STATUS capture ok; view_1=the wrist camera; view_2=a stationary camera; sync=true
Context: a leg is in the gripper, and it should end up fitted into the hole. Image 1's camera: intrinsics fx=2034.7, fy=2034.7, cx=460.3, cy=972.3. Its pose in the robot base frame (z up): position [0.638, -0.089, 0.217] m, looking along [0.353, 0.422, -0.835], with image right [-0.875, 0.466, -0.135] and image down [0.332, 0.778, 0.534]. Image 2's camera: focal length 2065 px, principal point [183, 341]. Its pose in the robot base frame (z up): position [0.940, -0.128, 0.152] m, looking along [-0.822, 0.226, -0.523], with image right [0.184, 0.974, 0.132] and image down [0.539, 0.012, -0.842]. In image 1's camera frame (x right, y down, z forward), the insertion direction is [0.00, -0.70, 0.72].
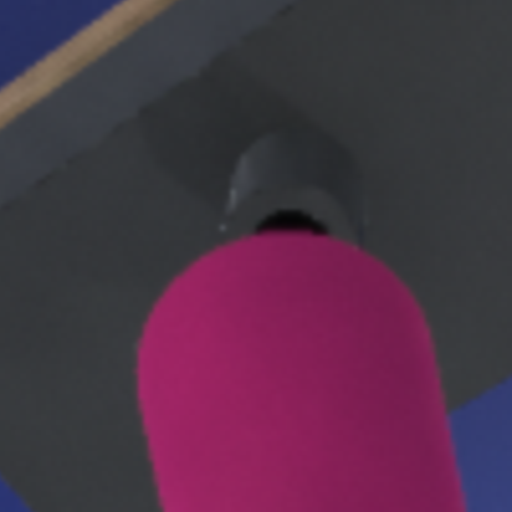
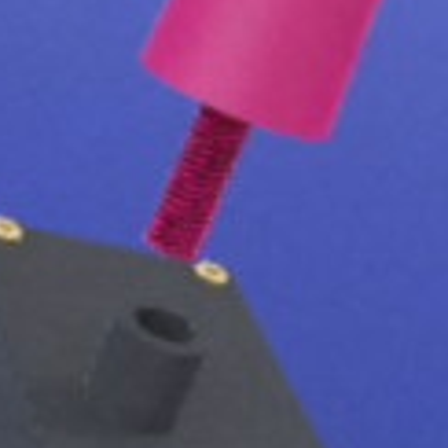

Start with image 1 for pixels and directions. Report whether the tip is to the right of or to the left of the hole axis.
left

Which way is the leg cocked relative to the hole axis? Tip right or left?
left

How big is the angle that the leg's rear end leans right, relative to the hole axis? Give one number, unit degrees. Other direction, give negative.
9

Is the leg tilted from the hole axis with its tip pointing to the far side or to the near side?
far side

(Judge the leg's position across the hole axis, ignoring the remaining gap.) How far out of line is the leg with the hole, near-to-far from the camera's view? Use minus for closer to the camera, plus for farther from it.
-2.9 mm

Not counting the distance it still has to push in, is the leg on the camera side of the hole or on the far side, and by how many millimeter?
On the camera side, 2.9 mm.
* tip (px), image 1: [265, 270]
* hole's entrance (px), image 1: [291, 252]
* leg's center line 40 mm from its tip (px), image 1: [307, 473]
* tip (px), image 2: [168, 248]
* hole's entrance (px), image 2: [164, 324]
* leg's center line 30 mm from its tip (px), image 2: [255, 45]
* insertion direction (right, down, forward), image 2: [-0.36, 0.82, 0.44]
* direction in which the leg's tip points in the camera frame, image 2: [-0.38, 0.88, 0.29]
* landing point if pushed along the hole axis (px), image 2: [139, 317]
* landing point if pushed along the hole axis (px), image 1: [273, 220]
